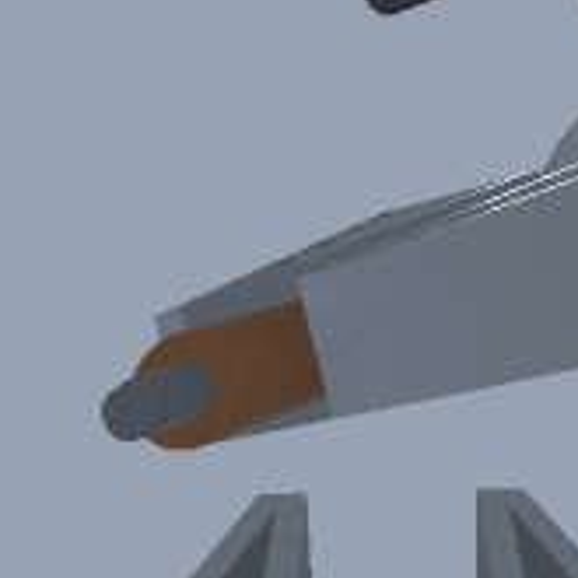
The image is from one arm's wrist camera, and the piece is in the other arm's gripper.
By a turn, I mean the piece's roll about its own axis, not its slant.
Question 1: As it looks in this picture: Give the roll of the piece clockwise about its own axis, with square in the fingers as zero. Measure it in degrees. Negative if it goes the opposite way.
-18

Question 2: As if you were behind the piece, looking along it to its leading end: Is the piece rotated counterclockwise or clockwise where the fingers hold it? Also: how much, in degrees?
18 deg clockwise
